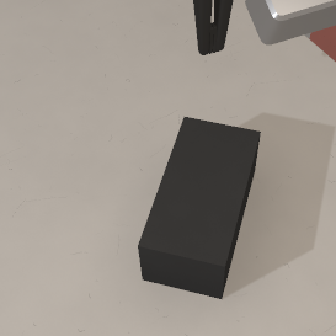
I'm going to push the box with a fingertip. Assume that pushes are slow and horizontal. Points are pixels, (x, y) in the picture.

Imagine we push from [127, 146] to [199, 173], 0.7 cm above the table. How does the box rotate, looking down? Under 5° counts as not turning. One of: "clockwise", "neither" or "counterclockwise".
clockwise

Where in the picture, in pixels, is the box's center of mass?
[202, 204]

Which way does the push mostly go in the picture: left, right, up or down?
right
